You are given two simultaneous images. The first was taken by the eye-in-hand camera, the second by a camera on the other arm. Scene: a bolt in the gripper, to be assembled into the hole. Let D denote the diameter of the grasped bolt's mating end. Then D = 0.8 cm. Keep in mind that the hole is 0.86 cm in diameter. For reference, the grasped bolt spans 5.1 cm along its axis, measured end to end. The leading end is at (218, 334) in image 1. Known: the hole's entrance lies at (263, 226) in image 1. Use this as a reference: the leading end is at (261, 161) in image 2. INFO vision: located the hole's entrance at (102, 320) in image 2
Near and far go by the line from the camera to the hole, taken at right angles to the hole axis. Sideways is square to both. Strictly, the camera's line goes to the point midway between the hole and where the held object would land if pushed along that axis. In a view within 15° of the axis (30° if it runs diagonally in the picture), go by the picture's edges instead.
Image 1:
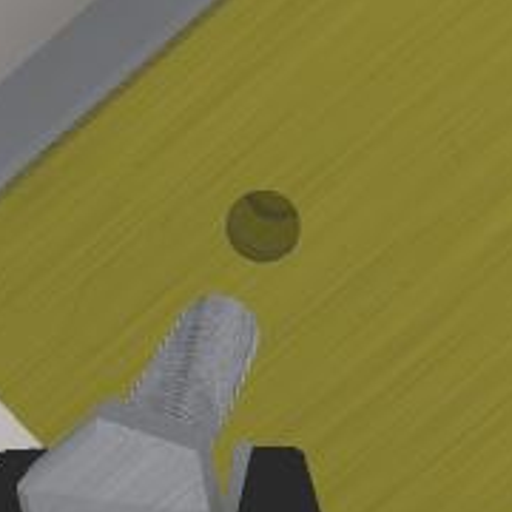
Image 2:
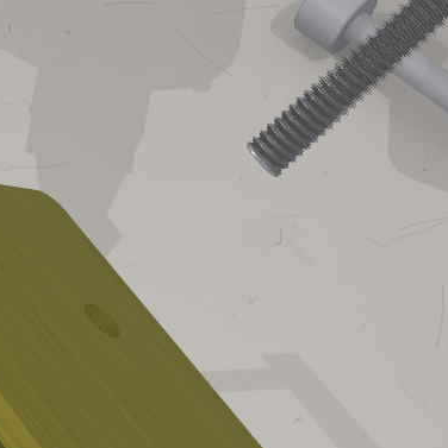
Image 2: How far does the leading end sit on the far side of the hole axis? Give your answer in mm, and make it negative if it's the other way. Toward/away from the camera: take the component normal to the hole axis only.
0.5

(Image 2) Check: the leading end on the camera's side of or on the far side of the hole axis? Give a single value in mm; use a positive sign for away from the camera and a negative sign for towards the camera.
0.5

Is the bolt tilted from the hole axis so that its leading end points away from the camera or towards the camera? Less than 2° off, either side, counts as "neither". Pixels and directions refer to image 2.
Towards

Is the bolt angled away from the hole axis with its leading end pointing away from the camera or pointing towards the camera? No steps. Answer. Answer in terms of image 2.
Towards

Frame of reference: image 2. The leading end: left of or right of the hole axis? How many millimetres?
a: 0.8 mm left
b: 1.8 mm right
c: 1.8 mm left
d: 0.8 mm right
d

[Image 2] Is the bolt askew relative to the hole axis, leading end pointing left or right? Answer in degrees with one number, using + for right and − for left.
-4

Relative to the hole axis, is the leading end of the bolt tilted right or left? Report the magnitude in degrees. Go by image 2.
Left, 4°
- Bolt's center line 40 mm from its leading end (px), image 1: (143, 472)
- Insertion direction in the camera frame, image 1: [-0.01, -0.13, 0.99]
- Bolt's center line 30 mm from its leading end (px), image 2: (414, 22)
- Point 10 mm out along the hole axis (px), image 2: (138, 282)
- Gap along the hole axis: 39.5 mm
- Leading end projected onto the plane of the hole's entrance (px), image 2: (106, 322)
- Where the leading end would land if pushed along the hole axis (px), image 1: (262, 218)

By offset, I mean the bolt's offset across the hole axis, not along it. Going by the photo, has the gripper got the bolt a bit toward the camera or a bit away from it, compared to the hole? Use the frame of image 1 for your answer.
A bit toward the camera, 0.8 mm.
